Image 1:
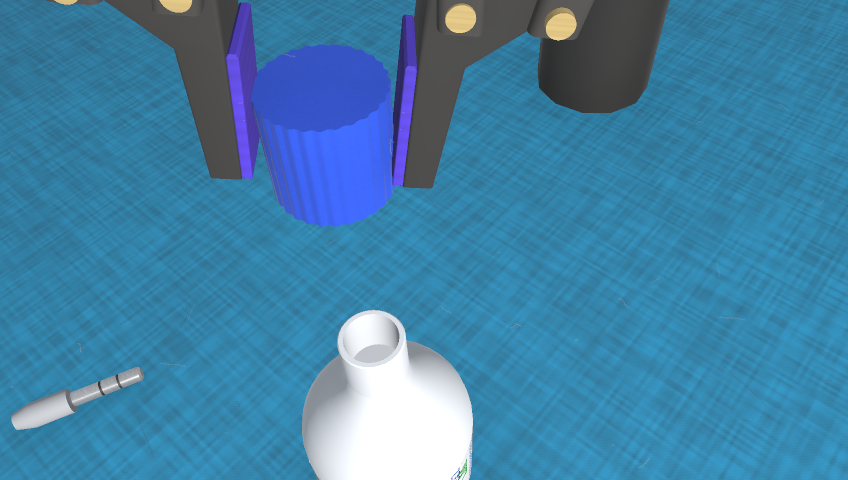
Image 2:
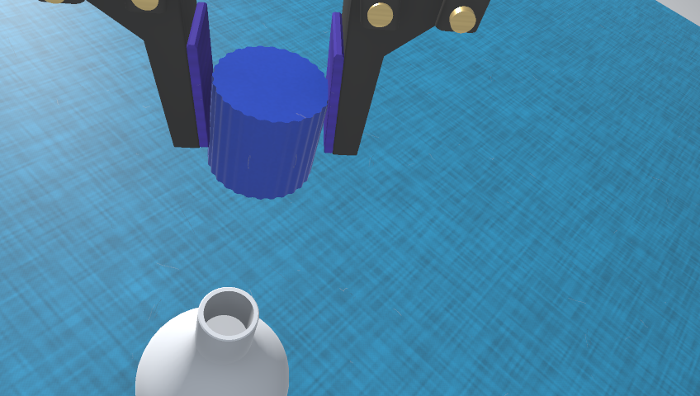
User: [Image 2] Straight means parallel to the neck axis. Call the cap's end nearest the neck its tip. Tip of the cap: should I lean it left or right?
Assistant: Left.
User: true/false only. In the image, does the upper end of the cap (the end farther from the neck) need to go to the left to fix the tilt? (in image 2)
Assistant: false
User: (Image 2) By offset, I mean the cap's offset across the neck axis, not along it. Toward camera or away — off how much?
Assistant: 4.8 mm away from the camera.
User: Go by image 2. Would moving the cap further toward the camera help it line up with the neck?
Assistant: Yes
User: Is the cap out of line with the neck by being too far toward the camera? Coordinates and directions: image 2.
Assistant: No
